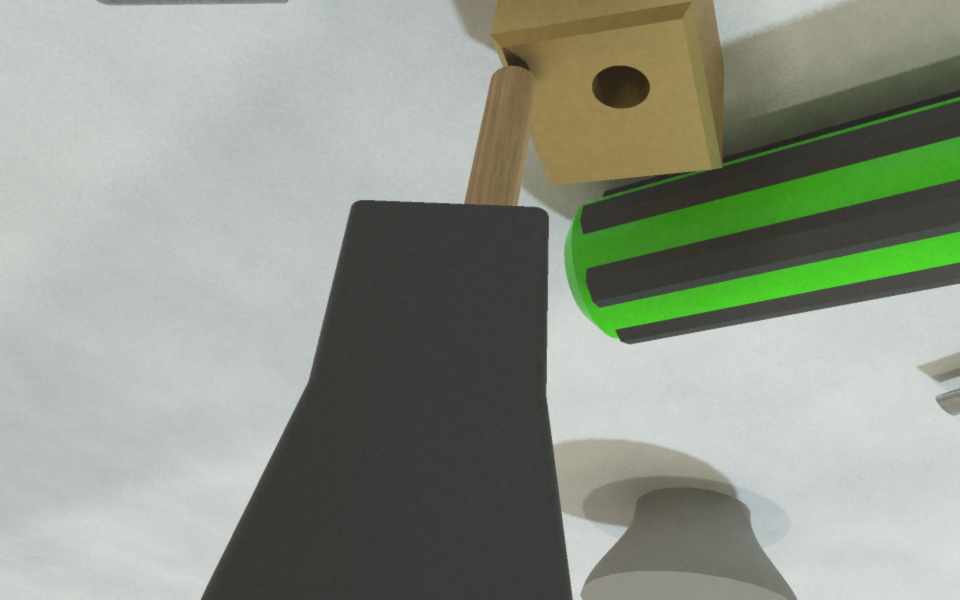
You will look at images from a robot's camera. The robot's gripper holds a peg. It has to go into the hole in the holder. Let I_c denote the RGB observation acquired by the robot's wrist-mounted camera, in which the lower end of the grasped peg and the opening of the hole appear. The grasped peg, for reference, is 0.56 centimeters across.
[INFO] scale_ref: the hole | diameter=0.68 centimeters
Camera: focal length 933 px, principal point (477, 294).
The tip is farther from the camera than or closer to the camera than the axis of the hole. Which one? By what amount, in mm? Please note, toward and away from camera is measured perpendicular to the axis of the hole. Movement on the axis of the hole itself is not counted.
0 mm

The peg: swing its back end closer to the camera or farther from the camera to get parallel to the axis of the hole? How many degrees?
3° farther

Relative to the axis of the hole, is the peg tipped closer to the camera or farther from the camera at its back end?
Closer

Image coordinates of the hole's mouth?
(620, 87)

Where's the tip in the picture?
(513, 84)

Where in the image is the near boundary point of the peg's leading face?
(515, 66)

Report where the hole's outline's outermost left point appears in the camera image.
(592, 83)

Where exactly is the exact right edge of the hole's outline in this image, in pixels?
(649, 91)

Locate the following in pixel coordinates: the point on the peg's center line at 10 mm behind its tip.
(502, 143)

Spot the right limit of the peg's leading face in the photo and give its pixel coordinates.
(537, 88)

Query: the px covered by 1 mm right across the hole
8.6

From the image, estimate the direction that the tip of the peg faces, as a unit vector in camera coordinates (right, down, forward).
[0.15, -0.79, 0.60]

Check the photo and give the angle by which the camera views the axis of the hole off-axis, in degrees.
43

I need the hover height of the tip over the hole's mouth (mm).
1

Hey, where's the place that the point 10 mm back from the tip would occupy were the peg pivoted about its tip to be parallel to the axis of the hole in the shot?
(501, 147)

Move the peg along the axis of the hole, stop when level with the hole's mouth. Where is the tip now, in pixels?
(515, 76)
